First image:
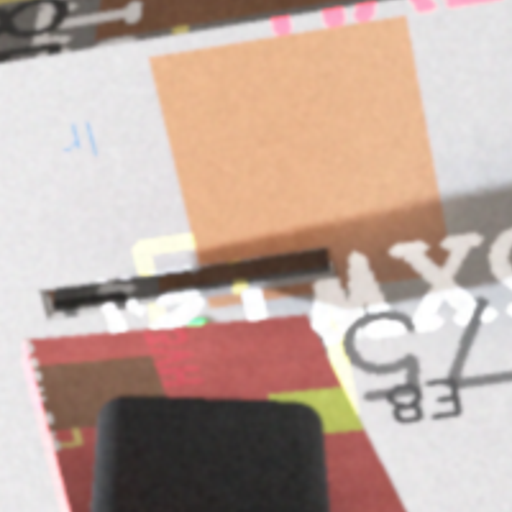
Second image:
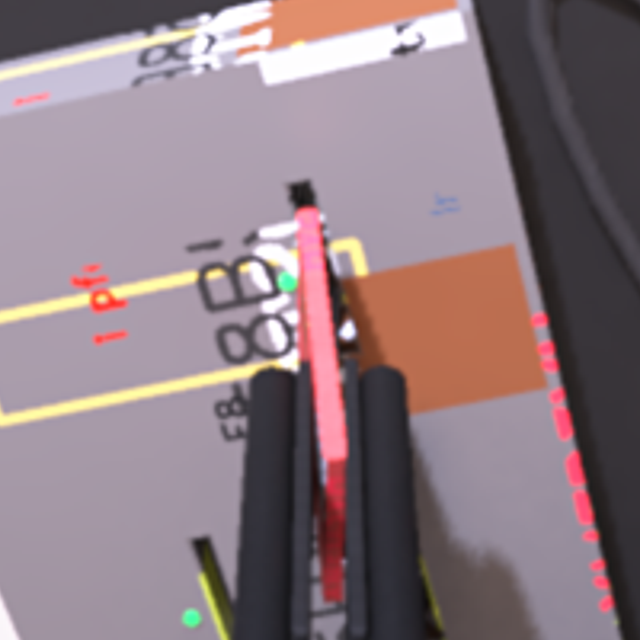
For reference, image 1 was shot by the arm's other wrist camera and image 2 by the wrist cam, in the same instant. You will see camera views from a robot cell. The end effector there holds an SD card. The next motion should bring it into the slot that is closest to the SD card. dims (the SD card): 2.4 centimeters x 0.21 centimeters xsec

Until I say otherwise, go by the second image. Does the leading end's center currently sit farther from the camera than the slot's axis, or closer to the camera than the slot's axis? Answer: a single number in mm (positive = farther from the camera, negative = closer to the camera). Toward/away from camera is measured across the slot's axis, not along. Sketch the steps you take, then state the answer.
The second image: leading end at (306, 284), slot at (324, 273)
The first image: leading end at (166, 336), slot at (187, 283)
Let g be the gap along the axis, d the offset away from the second image's camera, and s the offset to the right in the second image
s ≈ -2.1 mm
In the second image it looks 1.3 mm out along the axis: 0.55 g + 0.83 d + 0.01 s = 1.3
In the first image it looks -1.5 mm across the axis (right is positive): 1.0 d + 0.02 s = -1.5
Solving: g = 4.6 mm, d = -1.5 mm
Answer: -1.5
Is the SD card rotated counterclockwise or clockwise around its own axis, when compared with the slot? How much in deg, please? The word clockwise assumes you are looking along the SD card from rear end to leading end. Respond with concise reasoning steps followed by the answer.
Across its leading end, its midline runs from (297, 284) to (315, 283)
Matched to the slot, that would run from (297, 286) to (315, 282)
So it's rolled about 14° clockwise
Answer: clockwise, 14 degrees
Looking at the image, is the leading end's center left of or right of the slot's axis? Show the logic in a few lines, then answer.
Leading end at (306, 284), slot at (324, 273)
Gap along the axis ≈ 4.6 mm
Pushed straight in, it lands at (307, 261)
Its miss has a component of 17.8 px left
Scale that way ≈ 8.59 px/mm
Offset = 17.8 / 8.59 = 2.1 mm
Answer: left
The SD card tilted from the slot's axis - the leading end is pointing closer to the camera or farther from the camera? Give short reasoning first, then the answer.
Leading end at (306, 284)
30 mm back along its center line: (332, 515)
If it were straight, that would be at (301, 463)
The difference has a component of 58.6 px farther from the camera
At about 8.22 px/mm, that's 58.6 / 8.22 = 7.1 mm
Its rear end leans asin(7.1 / 30) = 14° that way, so its leading end points closer to the camera
Answer: closer
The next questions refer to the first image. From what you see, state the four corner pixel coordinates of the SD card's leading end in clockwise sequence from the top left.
(23, 337), (306, 312), (305, 334), (23, 360)
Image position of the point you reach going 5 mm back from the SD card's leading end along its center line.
(179, 369)
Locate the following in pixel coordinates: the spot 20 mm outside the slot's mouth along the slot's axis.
(179, 441)
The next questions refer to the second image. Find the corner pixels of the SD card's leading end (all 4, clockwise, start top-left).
(296, 209), (315, 208), (315, 353), (297, 354)
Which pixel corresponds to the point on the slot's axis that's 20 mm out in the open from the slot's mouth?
(323, 381)
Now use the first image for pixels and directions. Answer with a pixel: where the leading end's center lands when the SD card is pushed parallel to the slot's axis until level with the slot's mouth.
(168, 302)
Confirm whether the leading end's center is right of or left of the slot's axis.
left
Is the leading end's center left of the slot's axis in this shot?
yes
